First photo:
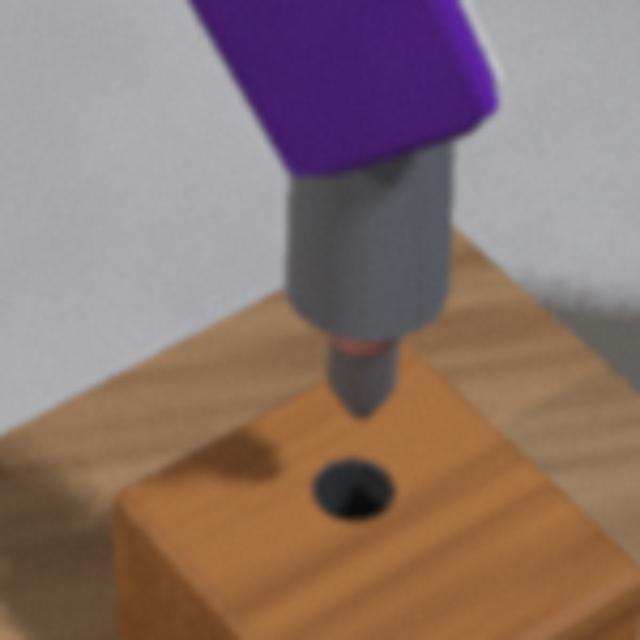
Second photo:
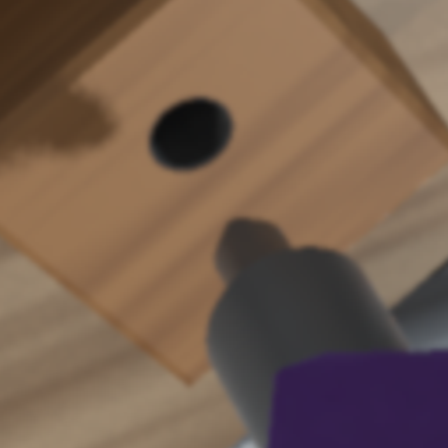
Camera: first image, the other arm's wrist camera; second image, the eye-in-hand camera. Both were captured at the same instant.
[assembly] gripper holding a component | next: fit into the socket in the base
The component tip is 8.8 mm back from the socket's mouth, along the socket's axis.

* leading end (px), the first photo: [361, 410]
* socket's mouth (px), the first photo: [353, 489]
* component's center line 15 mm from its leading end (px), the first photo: [369, 219]
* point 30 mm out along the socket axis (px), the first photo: [373, 138]
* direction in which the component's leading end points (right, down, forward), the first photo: [-0.01, 0.74, 0.68]
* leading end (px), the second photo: [237, 229]
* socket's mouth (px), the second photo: [191, 134]
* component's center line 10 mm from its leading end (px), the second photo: [290, 322]
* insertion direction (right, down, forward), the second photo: [-0.44, -0.44, 0.78]
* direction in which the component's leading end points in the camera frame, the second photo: [-0.44, -0.37, 0.82]
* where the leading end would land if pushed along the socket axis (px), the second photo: [193, 148]
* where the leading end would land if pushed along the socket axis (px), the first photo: [356, 502]
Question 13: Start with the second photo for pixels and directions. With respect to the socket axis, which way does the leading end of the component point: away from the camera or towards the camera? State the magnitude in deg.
away, 4 degrees
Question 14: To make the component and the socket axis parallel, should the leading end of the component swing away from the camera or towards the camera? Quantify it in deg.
towards, 4 degrees
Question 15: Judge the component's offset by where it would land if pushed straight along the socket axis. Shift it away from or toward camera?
Toward
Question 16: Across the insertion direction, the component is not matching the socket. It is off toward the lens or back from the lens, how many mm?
Back from the lens, 1.0 mm.
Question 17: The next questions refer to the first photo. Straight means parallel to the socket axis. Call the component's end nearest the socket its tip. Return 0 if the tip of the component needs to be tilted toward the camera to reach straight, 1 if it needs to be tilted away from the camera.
1
